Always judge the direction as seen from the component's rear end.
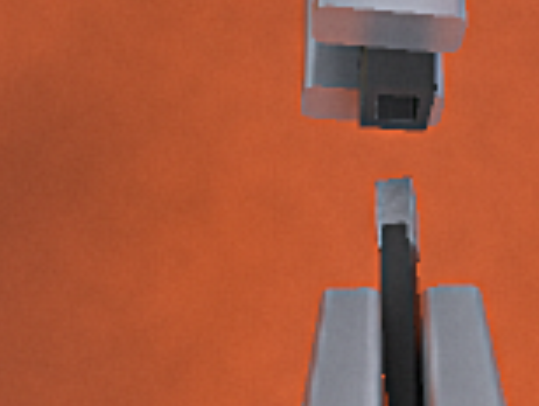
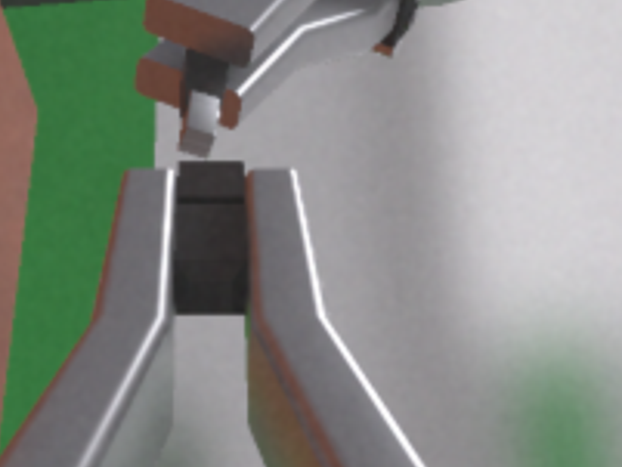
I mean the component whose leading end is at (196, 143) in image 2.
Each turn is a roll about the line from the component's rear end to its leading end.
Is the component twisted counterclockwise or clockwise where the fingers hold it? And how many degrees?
Counterclockwise, 9.0 deg
